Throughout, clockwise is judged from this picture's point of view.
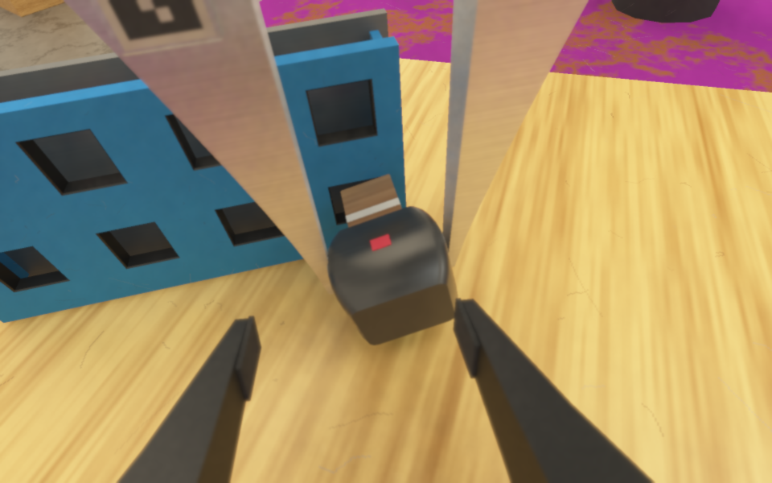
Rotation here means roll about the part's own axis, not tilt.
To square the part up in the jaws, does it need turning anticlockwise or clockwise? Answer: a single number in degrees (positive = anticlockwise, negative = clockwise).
-11
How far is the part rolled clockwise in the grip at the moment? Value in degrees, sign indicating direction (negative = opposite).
-11
